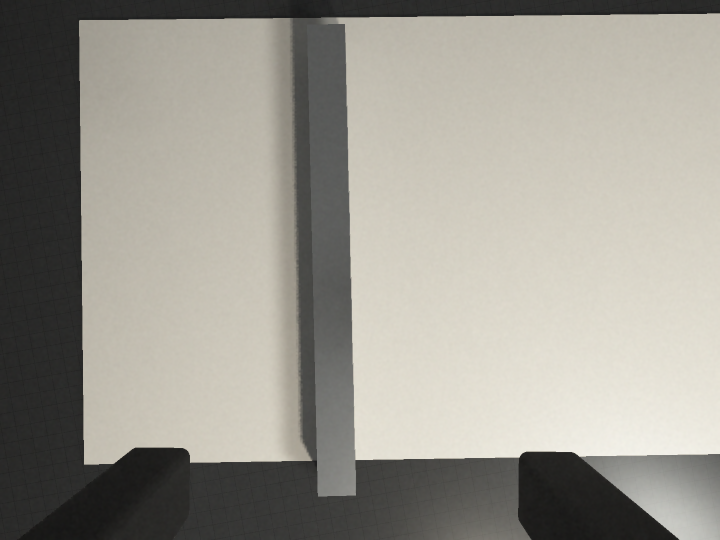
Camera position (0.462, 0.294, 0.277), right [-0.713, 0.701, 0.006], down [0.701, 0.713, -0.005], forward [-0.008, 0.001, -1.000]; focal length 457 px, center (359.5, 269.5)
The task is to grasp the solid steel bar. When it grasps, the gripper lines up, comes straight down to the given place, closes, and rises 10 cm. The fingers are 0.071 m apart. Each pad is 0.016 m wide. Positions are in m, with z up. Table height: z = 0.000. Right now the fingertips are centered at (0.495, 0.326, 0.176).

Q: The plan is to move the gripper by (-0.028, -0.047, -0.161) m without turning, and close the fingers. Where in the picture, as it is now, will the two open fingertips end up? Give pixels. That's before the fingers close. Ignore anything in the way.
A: (271, 259) and (396, 261)

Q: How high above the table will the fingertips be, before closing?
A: 0.016 m

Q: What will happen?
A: It's held firmly, and lifts cleanly.
